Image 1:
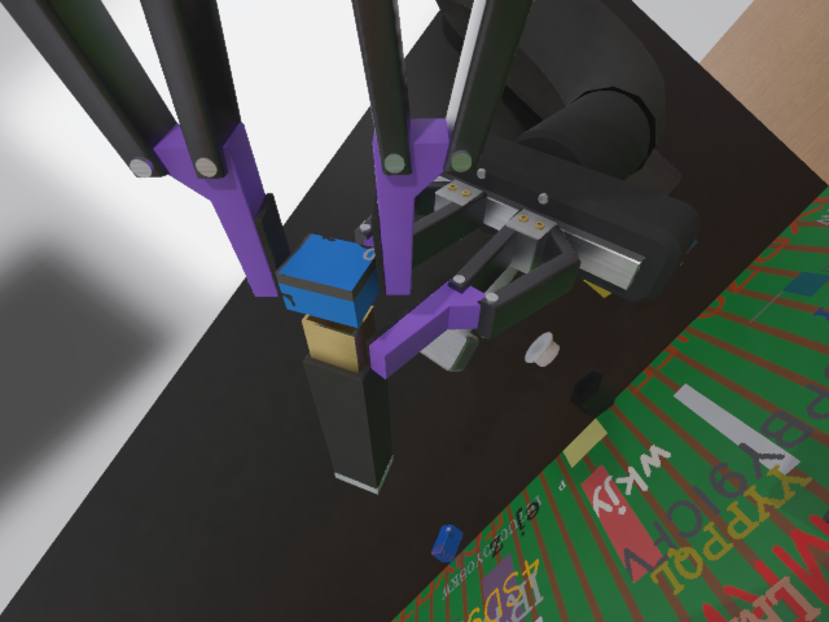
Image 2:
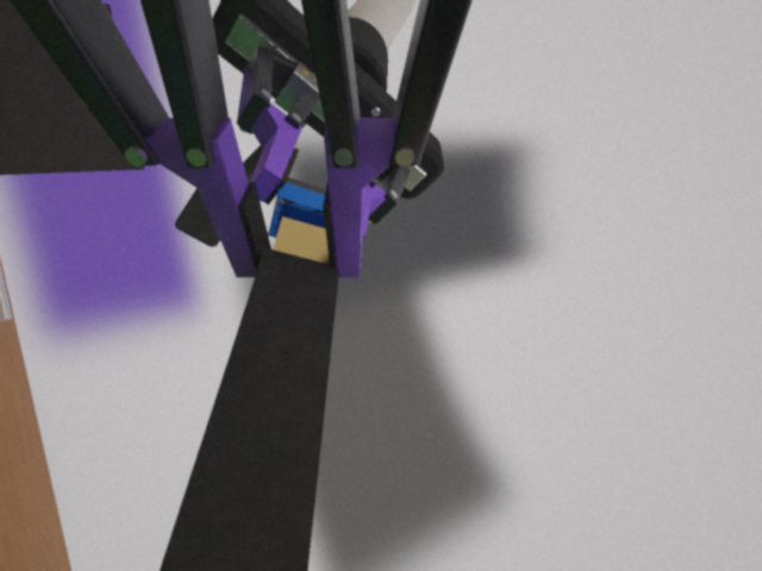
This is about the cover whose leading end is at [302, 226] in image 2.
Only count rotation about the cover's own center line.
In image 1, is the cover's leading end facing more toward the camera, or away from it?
Away
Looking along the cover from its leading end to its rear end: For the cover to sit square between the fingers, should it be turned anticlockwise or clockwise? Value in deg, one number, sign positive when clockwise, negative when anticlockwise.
19.9
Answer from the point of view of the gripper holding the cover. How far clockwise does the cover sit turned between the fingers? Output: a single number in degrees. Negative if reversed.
19.9
